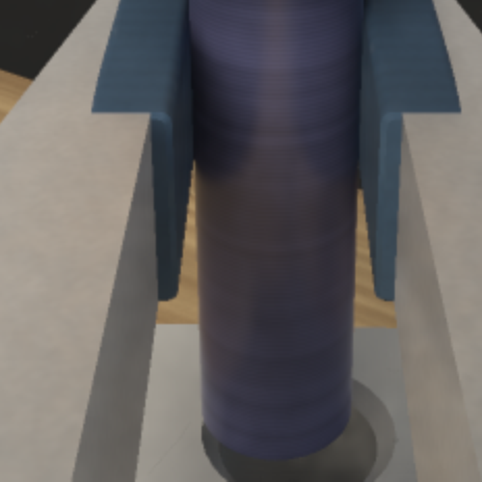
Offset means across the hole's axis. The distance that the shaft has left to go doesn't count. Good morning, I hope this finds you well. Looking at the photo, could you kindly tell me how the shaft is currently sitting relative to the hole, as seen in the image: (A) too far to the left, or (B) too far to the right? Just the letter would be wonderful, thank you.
A

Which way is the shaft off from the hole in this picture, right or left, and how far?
Left, 2.6 mm

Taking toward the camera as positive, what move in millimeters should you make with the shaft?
1.6 mm

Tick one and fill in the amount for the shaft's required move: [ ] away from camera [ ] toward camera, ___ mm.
Toward camera, 1.6 mm
